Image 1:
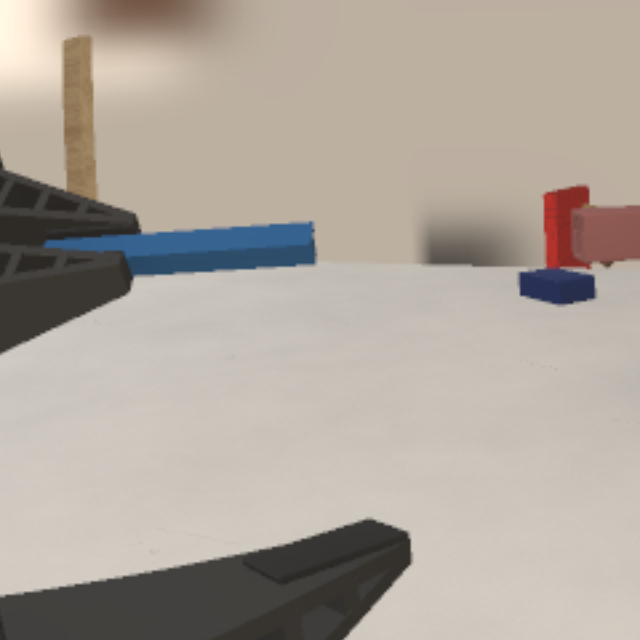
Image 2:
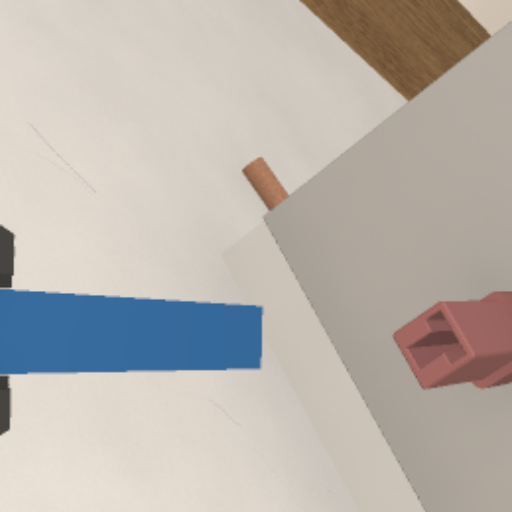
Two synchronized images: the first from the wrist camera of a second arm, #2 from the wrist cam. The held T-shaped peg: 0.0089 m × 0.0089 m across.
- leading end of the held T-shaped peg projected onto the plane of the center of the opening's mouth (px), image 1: (574, 228)
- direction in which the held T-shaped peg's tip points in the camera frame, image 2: [0.48, 0.01, 0.88]
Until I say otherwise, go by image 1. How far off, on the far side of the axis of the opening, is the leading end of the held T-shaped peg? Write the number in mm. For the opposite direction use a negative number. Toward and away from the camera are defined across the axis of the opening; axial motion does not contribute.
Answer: 3.3
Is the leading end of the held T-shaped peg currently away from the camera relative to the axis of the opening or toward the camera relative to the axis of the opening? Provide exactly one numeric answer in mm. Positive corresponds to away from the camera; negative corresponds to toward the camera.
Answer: 3.3
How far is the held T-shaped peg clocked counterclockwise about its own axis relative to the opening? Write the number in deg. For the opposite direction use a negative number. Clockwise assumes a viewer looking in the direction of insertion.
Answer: -32.6
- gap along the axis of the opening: 68.1 mm
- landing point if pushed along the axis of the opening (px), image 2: (429, 326)
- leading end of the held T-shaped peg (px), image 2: (236, 337)
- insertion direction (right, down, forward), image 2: [0.45, -0.03, 0.89]
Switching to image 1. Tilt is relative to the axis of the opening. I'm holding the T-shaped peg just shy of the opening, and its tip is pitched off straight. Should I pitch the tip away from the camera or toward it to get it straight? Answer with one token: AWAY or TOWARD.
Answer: AWAY
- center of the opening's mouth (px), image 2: (432, 345)
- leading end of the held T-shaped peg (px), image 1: (314, 246)
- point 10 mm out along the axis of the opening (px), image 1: (540, 238)
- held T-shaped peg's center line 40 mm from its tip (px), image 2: (28, 332)
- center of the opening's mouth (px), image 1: (577, 235)
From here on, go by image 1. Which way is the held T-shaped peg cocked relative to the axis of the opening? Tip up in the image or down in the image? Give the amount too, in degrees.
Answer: down, 0.2°
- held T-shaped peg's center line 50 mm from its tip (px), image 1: (130, 258)
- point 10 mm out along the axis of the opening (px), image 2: (410, 347)
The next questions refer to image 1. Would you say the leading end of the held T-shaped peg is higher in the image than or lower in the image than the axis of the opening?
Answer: higher
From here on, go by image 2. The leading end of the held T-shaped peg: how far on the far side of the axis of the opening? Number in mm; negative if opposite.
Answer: 0.3
